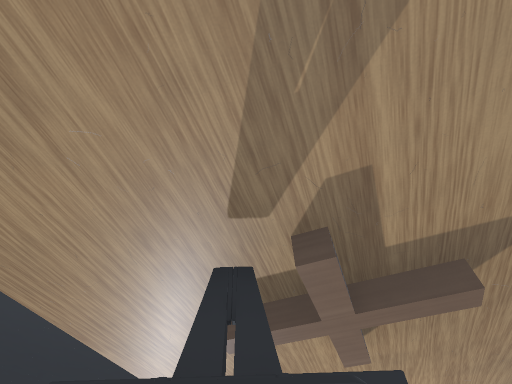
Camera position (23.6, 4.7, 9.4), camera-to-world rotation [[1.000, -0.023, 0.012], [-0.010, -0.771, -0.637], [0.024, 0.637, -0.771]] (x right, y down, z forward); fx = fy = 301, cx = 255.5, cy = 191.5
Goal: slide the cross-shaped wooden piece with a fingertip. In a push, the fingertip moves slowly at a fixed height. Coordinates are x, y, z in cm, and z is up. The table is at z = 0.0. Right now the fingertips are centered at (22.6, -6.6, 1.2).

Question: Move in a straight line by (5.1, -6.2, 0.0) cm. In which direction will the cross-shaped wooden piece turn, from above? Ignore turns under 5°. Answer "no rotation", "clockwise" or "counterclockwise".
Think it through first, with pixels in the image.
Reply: The push goes from (233, 269) to (326, 331).
In the image, it goes mostly right.
The center of mass is at (337, 310). Projected to the push's height, it's at (339, 315).
The push's line passes below the center of mass.
Pushing right, below the center of mass, turns it counterclockwise.
Answer: counterclockwise
